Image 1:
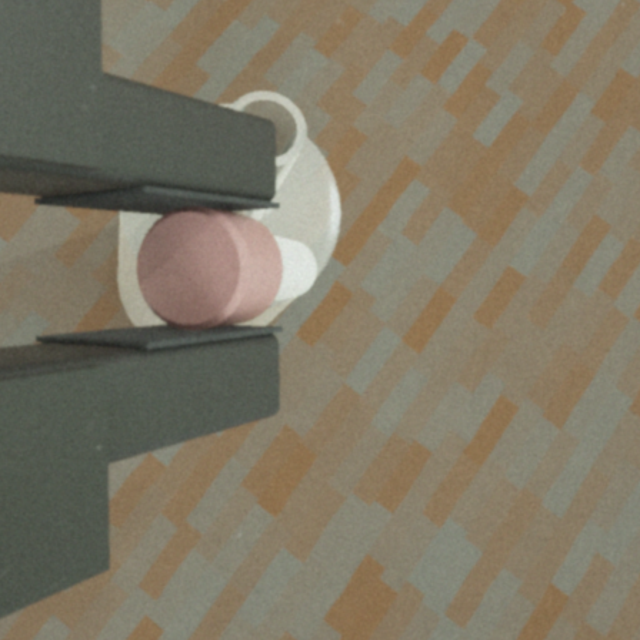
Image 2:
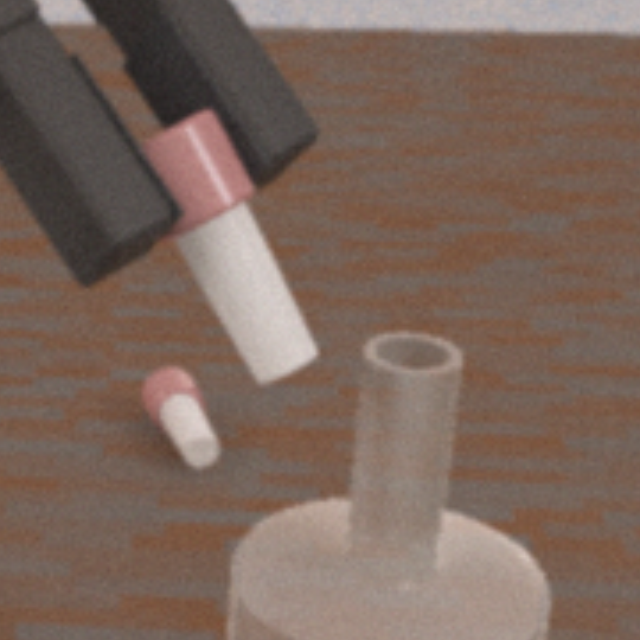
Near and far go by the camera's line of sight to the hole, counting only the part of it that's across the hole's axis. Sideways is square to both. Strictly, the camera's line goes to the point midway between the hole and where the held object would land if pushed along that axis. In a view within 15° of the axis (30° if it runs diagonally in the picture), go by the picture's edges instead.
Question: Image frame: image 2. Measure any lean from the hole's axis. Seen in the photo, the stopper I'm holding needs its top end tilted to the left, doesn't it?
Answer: No
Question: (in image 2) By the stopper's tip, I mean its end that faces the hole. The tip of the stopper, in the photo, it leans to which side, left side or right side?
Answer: right
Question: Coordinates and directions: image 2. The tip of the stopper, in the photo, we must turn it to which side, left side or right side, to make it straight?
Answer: left
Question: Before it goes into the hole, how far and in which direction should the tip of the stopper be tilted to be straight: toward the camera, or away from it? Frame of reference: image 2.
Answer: 14° away from the camera
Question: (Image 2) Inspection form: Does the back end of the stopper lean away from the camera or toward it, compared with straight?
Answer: The back end leans 14° away from the camera.
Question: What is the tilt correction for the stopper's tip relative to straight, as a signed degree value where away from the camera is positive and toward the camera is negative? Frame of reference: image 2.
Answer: +14°
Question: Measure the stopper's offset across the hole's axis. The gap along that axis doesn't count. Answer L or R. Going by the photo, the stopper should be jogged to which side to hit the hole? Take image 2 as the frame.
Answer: R
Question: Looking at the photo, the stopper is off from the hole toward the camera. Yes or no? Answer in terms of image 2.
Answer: Yes
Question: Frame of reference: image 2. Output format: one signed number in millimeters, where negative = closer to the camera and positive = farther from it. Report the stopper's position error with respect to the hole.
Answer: -26.3
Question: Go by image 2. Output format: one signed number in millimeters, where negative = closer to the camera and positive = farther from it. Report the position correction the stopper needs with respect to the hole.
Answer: 26.3
